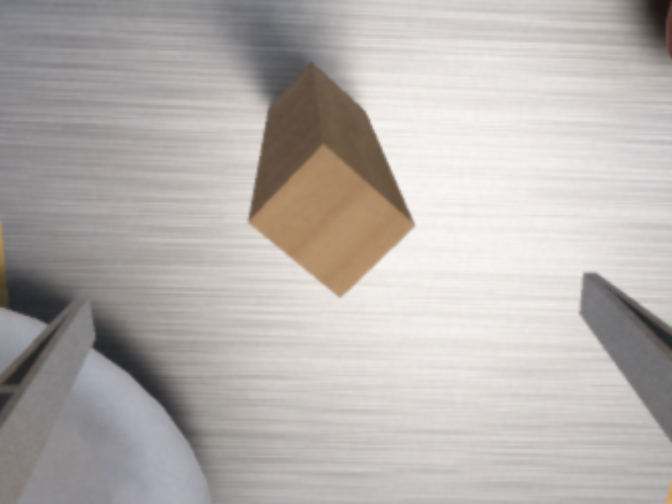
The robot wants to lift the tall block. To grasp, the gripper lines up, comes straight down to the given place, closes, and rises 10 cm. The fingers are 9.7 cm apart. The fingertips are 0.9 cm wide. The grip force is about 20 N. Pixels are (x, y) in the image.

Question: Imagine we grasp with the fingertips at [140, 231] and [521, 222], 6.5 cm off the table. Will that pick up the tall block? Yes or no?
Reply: No
